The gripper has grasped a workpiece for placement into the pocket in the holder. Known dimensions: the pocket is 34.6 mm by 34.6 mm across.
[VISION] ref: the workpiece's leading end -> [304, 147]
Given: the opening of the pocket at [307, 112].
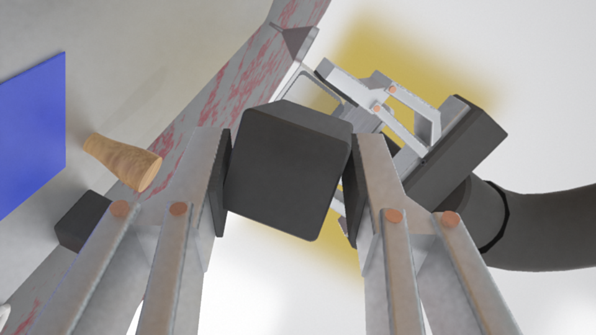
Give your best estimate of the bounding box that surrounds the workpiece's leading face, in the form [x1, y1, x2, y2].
[259, 99, 352, 193]
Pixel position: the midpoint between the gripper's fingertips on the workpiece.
[289, 154]
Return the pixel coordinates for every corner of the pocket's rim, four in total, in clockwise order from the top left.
[301, 72], [346, 107], [312, 150], [268, 118]
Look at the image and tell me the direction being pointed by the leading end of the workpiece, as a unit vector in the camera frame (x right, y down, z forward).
[0.16, -0.24, 0.96]
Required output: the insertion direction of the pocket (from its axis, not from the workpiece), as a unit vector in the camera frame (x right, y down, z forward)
[0.04, -0.35, 0.94]
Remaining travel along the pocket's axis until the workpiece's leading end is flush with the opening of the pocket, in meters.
Unclear when looking along the axis: roughly 0.0660 to 0.0900 m. A look from the side would help.
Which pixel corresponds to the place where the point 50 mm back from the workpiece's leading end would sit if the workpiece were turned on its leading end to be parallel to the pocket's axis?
[301, 195]
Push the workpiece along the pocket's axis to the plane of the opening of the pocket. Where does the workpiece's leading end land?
[306, 113]
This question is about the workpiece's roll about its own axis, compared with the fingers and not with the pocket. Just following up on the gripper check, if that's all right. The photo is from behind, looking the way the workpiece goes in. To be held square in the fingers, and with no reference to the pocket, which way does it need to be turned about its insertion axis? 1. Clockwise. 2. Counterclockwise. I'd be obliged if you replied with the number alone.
2
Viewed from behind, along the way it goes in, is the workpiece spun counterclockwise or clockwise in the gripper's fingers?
clockwise
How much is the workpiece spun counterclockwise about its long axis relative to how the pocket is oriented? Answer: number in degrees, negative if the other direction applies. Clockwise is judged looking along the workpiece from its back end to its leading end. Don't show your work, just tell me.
19
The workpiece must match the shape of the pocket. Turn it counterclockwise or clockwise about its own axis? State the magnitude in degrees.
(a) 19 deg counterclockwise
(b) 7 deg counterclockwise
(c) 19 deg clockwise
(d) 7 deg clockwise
c
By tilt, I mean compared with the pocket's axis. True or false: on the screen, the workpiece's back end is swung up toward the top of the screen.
True
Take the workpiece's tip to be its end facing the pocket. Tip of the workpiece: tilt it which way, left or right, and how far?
7° to the left
